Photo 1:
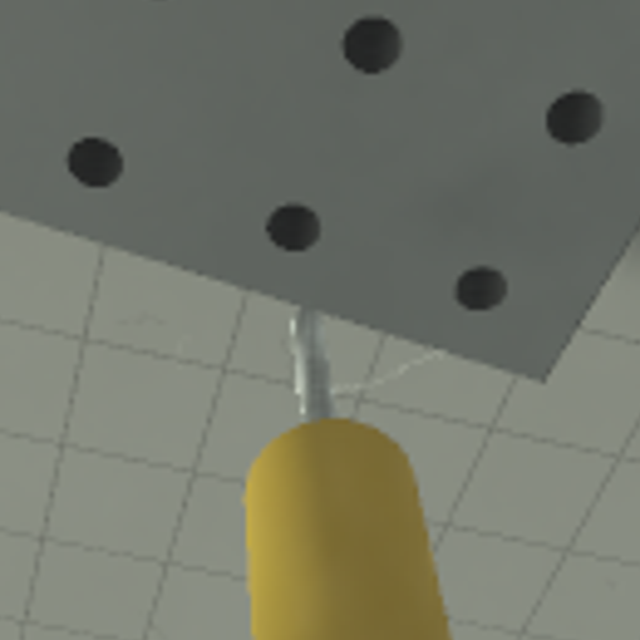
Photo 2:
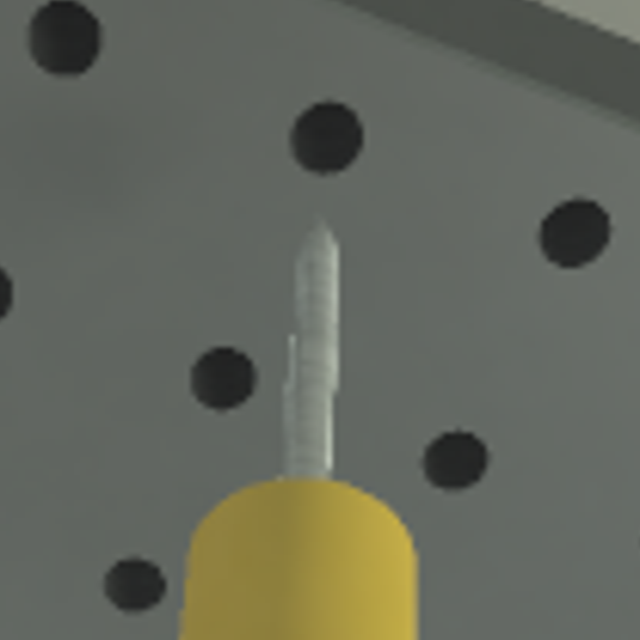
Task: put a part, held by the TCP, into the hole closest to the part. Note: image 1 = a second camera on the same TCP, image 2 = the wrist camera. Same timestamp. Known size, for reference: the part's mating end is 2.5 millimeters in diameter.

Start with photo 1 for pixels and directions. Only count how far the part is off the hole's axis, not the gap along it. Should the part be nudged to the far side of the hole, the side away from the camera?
Yes

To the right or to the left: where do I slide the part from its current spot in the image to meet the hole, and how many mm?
To the left, 1.0 mm

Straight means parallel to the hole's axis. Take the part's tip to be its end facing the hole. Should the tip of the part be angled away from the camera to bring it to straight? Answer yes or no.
no

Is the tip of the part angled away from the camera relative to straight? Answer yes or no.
yes

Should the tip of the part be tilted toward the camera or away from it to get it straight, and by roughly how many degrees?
Toward the camera, 12°

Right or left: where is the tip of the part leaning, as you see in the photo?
left
